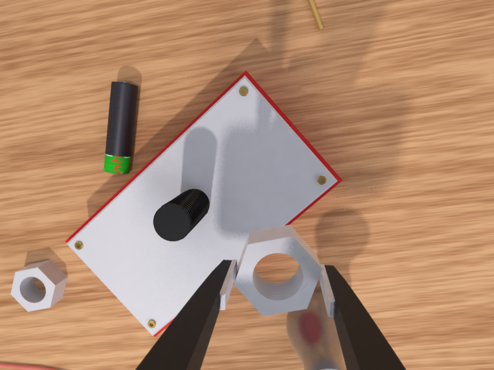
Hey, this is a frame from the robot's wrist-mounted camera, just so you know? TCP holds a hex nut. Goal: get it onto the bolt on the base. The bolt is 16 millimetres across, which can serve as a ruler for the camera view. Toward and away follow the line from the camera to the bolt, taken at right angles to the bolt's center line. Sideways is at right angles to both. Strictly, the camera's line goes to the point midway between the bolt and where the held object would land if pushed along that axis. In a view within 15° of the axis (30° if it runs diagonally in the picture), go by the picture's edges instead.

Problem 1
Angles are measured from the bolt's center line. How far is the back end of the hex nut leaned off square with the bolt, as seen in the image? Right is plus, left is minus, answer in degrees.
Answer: 3.7°
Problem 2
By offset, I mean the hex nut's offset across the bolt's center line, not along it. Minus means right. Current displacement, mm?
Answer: -41.9 mm
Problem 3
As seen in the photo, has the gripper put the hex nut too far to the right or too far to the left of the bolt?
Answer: It has put it too far to the right.
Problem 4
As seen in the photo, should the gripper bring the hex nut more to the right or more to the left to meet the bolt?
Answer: It should bring it more to the left.
